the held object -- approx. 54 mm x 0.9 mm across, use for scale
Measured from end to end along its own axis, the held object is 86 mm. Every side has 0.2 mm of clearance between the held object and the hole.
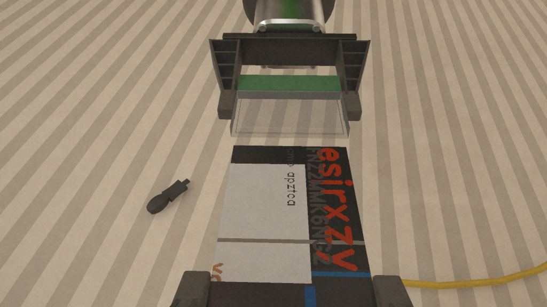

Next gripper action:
It's lined up and straight, so slide it straight in.

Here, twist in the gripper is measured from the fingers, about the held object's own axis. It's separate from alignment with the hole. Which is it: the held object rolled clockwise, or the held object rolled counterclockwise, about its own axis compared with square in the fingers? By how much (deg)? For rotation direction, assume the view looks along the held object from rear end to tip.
0 deg
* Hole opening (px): [289, 133]
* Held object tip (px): [289, 146]
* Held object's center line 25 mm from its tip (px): [290, 183]
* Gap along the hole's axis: 10 mm
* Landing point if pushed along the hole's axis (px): [289, 133]
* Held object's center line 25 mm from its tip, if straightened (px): [290, 183]
